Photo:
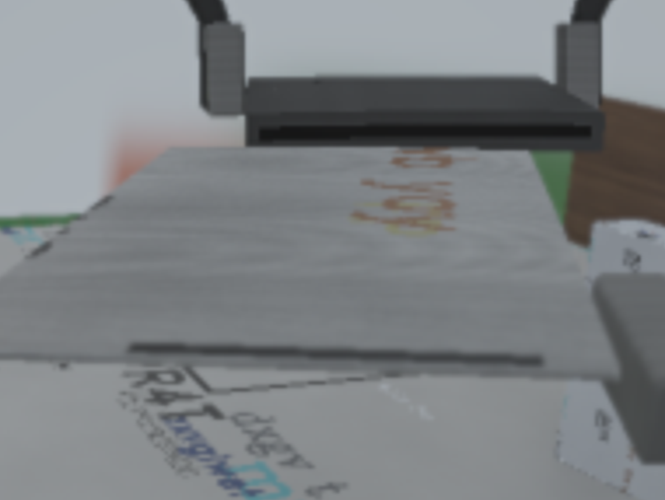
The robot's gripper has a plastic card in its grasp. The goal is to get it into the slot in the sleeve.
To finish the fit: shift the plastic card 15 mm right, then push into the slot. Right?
No. Tilt the plastic card's rear end 10° right, pivoting on its tip. Then make that move, and guide it straight in.
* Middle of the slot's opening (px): (429,131)
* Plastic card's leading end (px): (347,149)
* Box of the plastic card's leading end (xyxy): [179, 146, 519, 156]
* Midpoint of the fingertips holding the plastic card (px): (268,320)
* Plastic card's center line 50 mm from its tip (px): (306,235)
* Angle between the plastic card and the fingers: 14°
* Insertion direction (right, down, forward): [0.01, -0.40, 0.92]

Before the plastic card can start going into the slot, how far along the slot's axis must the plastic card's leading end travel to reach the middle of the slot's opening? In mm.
Unclear when looking along the axis: roughly 8 to 27 mm. A side view would settle it.
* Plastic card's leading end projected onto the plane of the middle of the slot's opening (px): (339,131)
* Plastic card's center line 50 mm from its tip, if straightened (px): (386,246)
